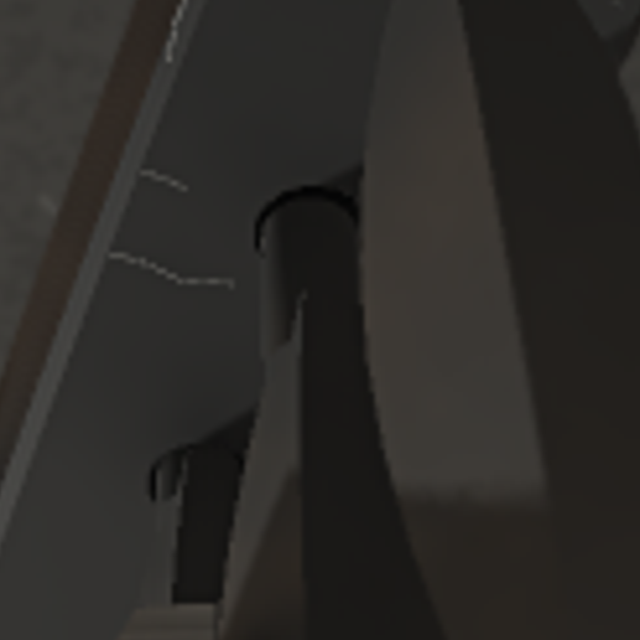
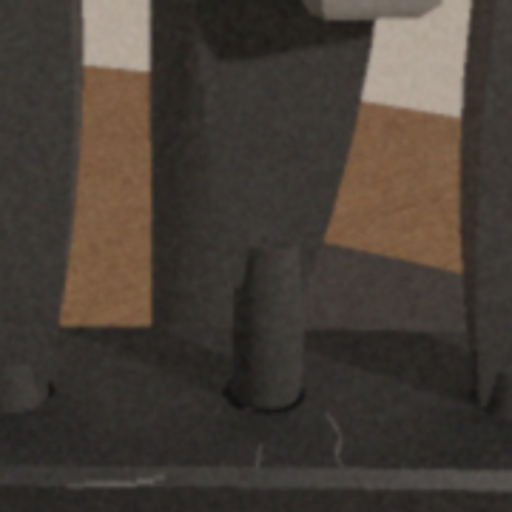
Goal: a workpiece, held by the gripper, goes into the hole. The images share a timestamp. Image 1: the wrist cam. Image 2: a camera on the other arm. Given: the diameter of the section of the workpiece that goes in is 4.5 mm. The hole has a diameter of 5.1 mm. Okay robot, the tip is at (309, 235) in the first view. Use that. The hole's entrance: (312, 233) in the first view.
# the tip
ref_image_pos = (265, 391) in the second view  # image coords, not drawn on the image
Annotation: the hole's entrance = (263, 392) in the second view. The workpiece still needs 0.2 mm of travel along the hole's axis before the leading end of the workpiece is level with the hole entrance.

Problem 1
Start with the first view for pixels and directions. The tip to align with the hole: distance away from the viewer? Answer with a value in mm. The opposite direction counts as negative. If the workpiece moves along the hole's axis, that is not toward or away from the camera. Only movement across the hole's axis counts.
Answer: 0.0

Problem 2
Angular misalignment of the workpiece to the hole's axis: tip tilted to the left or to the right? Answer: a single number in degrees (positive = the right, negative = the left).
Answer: 0

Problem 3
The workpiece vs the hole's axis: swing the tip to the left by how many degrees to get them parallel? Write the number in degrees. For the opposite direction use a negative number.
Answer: 0

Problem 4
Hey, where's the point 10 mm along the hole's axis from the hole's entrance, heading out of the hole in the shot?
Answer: (319, 359)

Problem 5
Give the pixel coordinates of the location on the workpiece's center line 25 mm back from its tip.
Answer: (329, 595)

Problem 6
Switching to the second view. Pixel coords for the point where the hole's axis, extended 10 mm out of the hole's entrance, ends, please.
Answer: (270, 251)

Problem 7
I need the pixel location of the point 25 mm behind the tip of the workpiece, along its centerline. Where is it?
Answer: (282, 8)

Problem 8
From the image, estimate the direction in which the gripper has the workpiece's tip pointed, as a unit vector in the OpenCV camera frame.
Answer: [-0.03, 0.79, 0.61]

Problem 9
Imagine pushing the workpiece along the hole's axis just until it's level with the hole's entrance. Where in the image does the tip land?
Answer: (265, 393)

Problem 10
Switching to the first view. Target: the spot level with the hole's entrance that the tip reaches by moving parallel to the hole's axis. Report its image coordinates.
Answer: (309, 233)
